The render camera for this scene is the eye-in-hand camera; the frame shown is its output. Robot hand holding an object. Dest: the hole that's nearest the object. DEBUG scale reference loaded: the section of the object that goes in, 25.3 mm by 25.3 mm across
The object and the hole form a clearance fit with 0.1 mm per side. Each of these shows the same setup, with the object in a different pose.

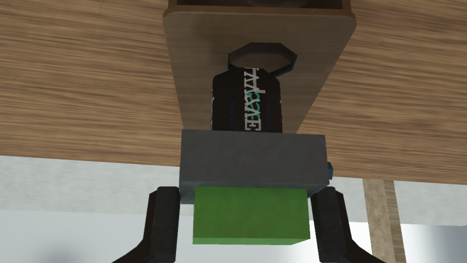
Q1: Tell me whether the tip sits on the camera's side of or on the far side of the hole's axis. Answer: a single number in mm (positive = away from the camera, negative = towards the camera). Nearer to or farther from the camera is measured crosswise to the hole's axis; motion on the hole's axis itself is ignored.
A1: -2.0

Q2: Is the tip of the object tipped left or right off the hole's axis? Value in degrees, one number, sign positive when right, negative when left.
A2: 0

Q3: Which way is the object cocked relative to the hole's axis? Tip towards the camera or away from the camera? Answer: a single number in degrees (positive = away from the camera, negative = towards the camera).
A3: 0
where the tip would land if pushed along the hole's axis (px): (244, 60)
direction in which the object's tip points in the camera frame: [0.00, -0.93, 0.36]

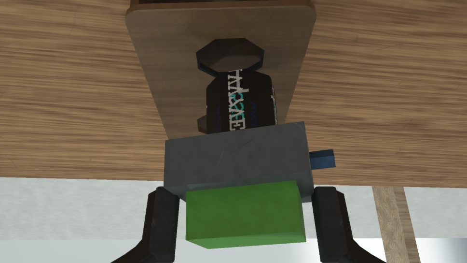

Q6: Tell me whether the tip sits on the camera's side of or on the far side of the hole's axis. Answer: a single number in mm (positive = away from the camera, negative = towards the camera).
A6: 0.9

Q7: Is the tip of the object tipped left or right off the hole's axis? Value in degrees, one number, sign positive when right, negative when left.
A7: 0

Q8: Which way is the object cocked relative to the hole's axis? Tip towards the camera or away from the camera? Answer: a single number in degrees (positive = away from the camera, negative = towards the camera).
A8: 0
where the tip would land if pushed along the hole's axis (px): (239, 60)
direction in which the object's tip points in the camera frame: [-0.03, -0.91, 0.41]

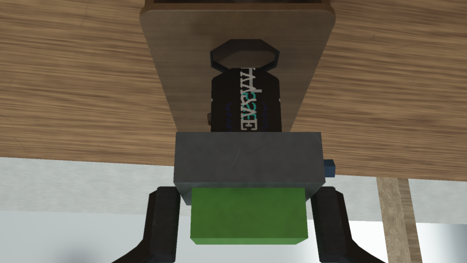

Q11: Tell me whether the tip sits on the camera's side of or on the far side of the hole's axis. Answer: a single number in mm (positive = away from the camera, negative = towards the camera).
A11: 0.0

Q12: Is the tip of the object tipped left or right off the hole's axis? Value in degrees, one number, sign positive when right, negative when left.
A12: 0

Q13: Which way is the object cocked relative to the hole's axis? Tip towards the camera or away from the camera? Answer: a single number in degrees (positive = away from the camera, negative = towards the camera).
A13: 0
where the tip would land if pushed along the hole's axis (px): (244, 59)
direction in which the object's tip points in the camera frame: [0.00, -0.93, 0.36]

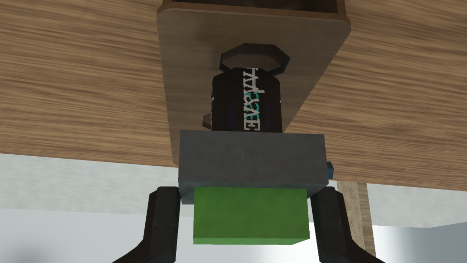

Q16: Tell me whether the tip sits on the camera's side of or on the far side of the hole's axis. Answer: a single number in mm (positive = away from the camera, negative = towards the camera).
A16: -0.7

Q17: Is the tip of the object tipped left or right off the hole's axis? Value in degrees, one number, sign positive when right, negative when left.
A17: 0

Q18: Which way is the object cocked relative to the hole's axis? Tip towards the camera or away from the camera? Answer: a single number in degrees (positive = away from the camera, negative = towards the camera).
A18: 0
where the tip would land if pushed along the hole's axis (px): (244, 63)
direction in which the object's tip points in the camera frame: [0.00, -0.93, 0.36]

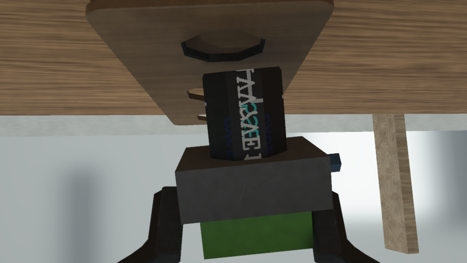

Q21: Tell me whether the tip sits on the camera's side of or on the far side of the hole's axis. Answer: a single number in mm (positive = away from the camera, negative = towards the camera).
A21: 0.5

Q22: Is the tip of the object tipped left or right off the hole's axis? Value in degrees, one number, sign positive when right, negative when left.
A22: -3

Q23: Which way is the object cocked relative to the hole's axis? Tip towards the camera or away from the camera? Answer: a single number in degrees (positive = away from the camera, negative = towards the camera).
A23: -17
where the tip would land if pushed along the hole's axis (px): (239, 47)
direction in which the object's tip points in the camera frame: [-0.10, -0.98, -0.16]

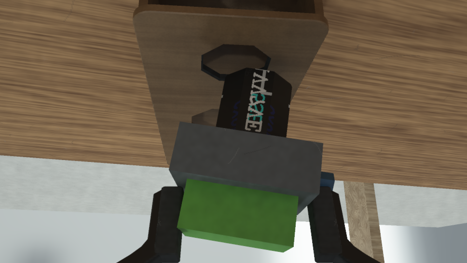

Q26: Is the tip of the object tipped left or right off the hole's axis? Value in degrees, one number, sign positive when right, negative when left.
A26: 9

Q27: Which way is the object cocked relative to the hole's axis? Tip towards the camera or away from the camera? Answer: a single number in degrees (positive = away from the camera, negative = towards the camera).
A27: 1
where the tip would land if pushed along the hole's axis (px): (257, 64)
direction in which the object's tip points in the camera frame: [0.16, -0.92, 0.36]
